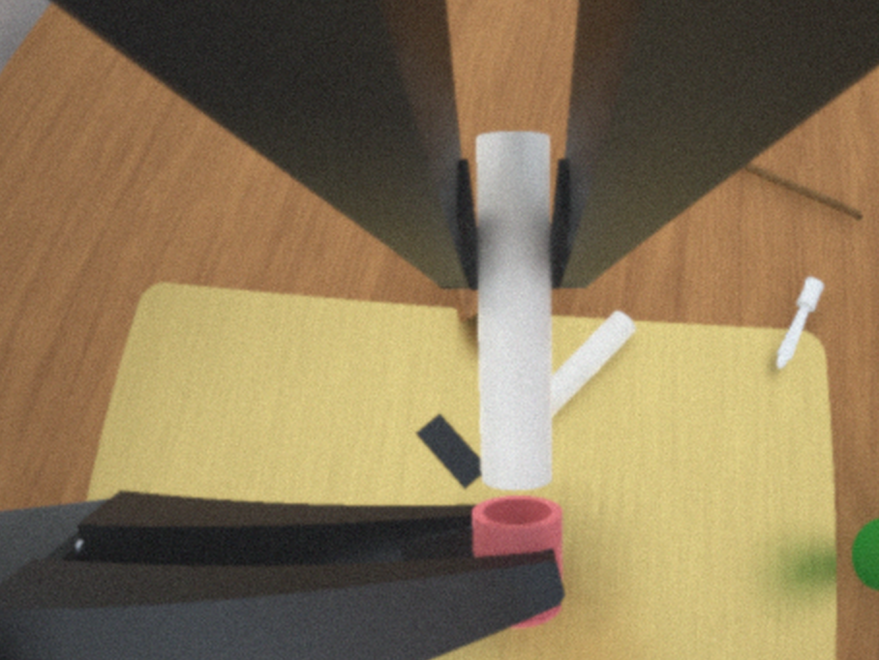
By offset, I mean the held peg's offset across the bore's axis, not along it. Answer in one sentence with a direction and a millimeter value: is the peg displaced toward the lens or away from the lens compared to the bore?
It is displaced 8.7 mm toward the lens.

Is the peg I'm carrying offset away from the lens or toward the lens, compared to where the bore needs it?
It's offset toward the lens.
